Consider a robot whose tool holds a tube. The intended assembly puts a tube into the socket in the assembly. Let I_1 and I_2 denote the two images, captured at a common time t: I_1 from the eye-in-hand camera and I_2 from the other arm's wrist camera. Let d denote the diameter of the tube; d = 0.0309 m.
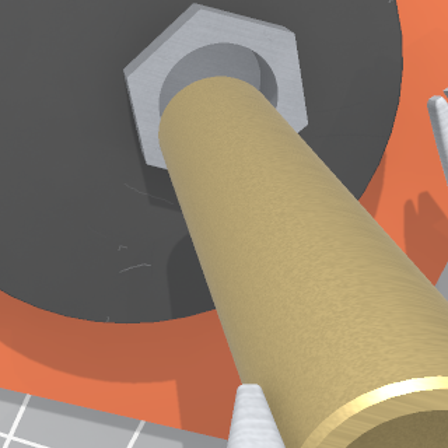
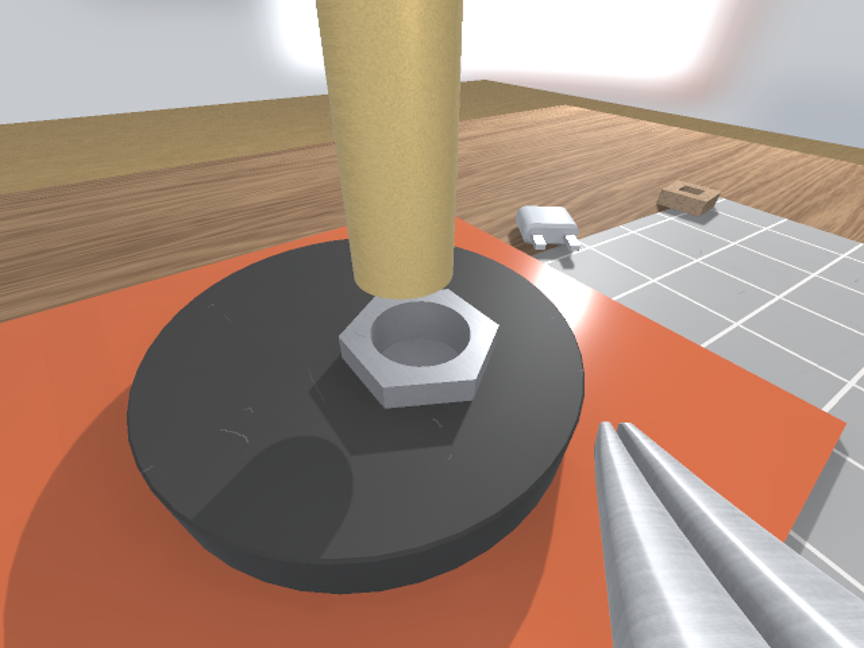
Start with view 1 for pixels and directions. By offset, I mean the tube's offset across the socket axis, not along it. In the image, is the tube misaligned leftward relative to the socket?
Yes
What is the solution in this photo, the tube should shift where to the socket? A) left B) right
B
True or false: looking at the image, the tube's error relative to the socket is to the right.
False
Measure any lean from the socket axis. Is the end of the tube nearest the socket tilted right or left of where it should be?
right
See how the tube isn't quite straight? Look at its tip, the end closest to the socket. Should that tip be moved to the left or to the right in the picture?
Left
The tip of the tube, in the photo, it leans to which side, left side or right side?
right
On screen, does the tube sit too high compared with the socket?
No
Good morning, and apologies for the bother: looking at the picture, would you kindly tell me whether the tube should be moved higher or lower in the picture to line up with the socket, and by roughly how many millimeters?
Higher, by 2.2 mm
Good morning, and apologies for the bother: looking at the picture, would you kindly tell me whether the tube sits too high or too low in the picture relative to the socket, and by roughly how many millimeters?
Too low, by 2.2 mm
